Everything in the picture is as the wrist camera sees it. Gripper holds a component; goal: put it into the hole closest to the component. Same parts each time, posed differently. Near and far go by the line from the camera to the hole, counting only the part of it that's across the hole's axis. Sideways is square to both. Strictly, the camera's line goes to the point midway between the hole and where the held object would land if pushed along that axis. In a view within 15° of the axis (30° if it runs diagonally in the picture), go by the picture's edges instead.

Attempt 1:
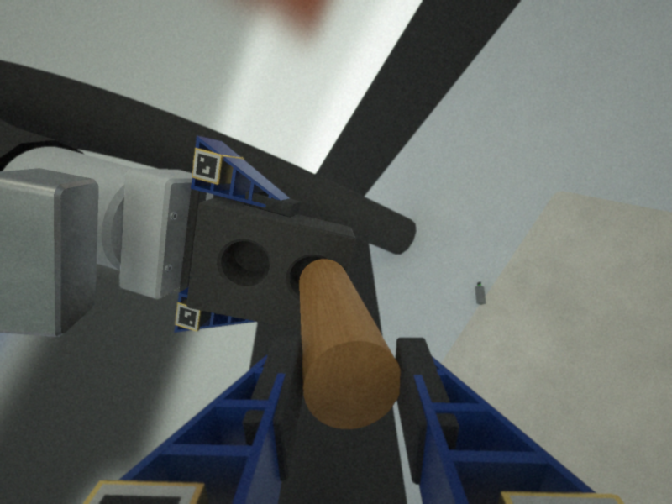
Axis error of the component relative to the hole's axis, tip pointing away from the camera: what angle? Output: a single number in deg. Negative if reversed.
4

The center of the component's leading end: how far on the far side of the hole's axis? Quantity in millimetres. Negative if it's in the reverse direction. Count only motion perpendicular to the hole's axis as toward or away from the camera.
-1.6

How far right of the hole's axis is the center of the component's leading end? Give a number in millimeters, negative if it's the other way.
6.4
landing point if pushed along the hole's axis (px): [323, 277]

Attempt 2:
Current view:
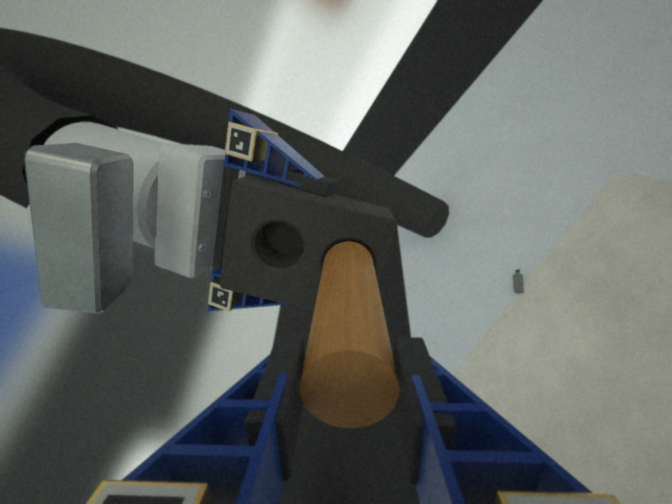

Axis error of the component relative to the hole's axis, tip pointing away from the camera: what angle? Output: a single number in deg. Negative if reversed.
0

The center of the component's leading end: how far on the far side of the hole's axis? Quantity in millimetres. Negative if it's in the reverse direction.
0.2

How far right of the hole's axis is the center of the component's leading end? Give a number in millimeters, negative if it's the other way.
0.0
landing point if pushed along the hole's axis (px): [348, 264]

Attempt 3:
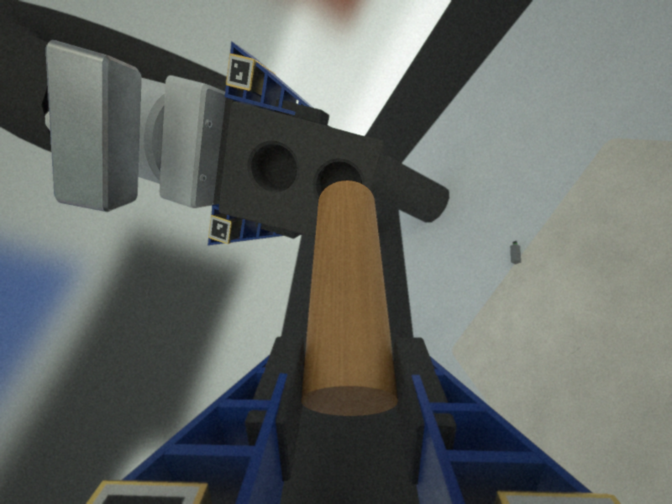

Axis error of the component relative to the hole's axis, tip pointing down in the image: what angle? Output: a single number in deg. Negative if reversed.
-29

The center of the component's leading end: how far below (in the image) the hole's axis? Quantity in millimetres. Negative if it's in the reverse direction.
5.4

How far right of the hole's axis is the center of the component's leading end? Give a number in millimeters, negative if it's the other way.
5.5
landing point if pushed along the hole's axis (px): [348, 195]

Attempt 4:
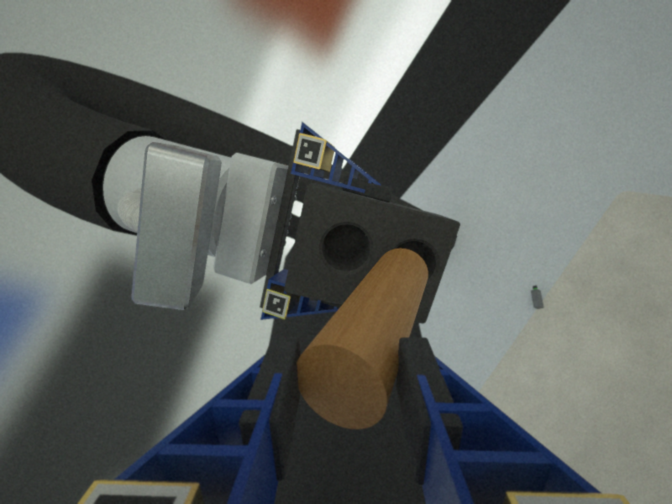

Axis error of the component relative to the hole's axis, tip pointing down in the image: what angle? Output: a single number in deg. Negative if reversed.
-4

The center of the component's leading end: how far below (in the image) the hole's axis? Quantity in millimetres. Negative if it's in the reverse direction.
0.4

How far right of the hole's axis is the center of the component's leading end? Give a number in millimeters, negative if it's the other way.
-9.2
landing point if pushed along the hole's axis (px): [397, 265]

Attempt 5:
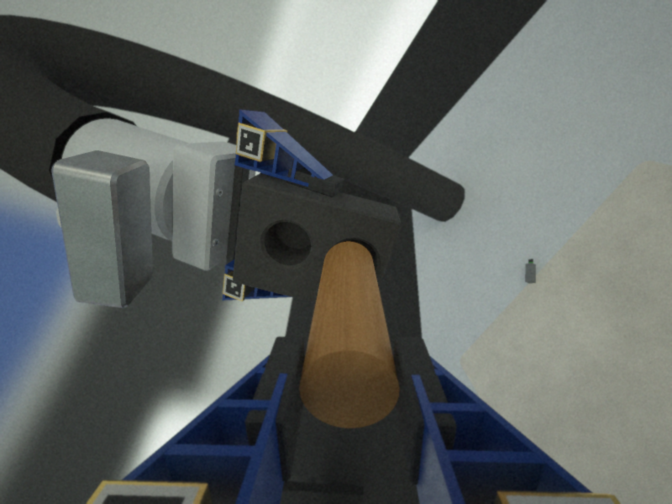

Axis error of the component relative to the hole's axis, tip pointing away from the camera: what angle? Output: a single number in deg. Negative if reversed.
5

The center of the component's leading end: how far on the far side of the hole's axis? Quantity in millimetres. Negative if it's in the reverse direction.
-2.0

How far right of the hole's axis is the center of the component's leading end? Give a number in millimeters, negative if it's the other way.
-2.8
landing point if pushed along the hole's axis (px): [349, 259]

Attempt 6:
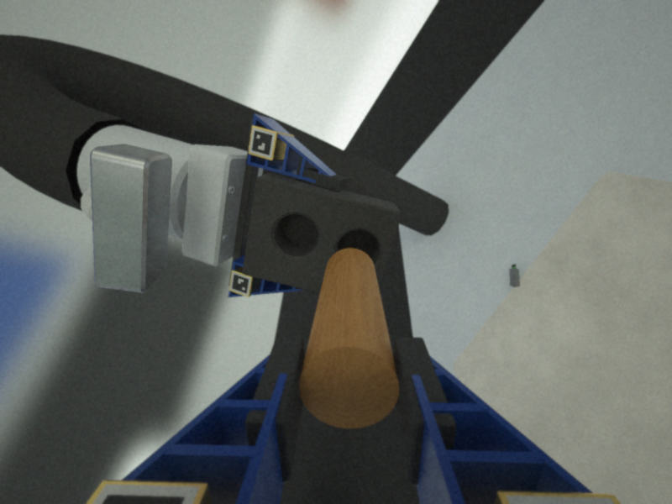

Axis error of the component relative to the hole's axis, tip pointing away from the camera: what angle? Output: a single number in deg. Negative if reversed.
3

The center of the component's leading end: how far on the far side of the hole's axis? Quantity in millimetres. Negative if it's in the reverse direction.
3.1

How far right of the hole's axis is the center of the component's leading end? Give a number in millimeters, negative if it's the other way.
-5.4
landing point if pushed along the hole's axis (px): [350, 257]

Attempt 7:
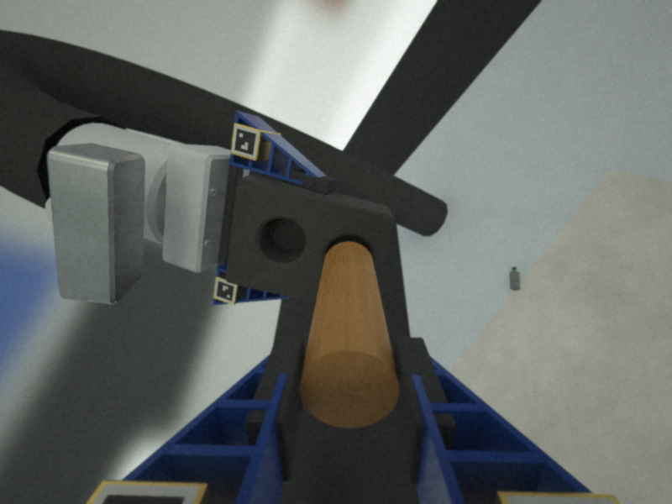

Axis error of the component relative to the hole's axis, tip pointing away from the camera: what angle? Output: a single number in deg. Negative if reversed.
0

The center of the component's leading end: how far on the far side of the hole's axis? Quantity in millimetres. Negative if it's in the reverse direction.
0.0

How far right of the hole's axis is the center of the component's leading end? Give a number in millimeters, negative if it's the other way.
0.0
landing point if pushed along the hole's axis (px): [348, 258]

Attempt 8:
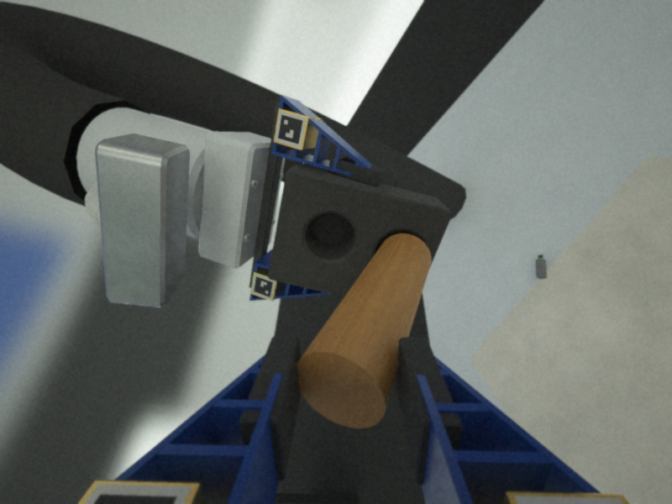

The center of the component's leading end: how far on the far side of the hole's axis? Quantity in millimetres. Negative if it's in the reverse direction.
-1.6

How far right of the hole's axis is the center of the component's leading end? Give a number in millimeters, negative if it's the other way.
1.7
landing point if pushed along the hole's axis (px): [401, 251]
